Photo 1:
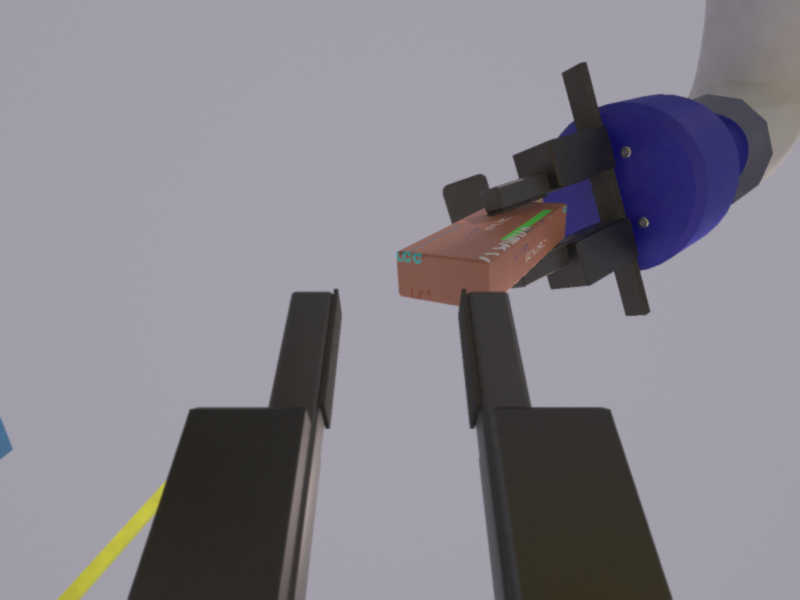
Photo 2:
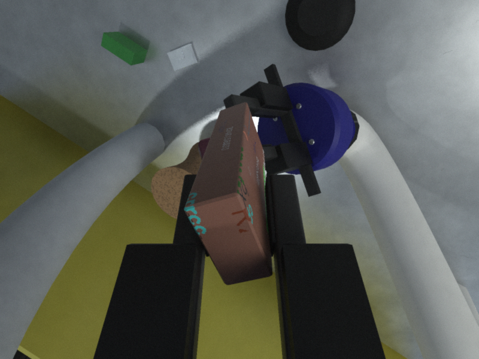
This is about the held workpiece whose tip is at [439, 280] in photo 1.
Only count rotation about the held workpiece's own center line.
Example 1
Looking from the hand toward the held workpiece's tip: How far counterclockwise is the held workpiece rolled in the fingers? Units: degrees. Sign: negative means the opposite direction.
20
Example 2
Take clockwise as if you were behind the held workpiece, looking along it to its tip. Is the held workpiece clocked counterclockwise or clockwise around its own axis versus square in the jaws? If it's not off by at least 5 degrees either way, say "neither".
Counterclockwise
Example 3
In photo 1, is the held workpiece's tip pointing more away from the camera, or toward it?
Toward
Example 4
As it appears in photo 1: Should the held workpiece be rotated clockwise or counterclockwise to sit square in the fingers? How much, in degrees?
Counterclockwise, 20 degrees
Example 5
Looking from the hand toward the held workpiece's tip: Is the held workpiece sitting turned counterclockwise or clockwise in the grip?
Counterclockwise
